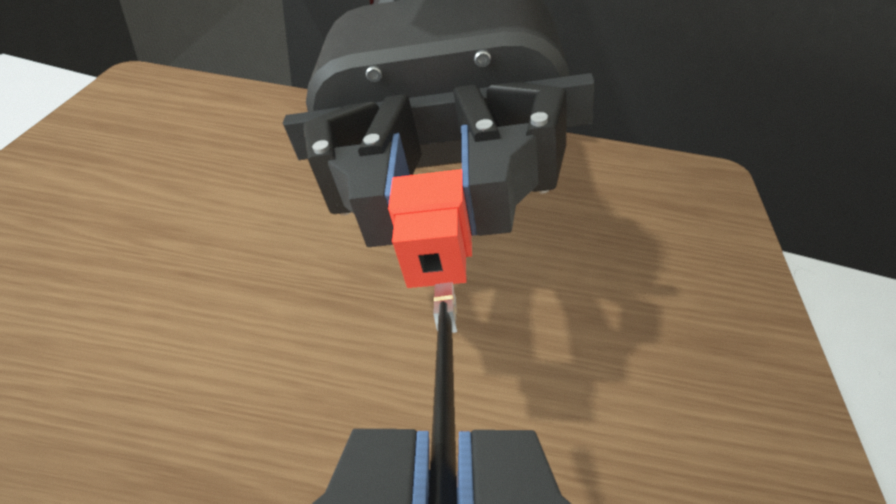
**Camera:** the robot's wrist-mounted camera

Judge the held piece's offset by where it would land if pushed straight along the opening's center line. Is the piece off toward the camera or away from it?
toward
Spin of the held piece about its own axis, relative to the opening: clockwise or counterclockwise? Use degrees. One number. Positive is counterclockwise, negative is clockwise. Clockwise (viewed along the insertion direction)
0
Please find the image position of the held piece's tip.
(445, 292)
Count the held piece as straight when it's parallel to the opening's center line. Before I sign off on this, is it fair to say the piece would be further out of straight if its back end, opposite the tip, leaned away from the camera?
No
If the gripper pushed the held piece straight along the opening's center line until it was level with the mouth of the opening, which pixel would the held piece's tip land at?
(446, 260)
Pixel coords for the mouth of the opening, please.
(430, 263)
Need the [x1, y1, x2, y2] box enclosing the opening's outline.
[418, 253, 442, 272]
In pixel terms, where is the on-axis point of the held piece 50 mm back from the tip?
(443, 476)
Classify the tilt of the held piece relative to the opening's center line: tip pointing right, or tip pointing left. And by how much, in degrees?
0°
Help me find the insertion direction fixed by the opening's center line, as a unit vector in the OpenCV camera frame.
[0.01, -0.72, 0.70]
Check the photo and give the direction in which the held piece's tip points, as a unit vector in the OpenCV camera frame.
[0.00, -0.50, 0.87]
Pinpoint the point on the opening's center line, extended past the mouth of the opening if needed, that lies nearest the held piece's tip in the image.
(429, 295)
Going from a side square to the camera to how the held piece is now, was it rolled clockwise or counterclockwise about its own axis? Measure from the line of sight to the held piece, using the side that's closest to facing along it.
Counterclockwise
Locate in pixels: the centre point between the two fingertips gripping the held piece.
(443, 470)
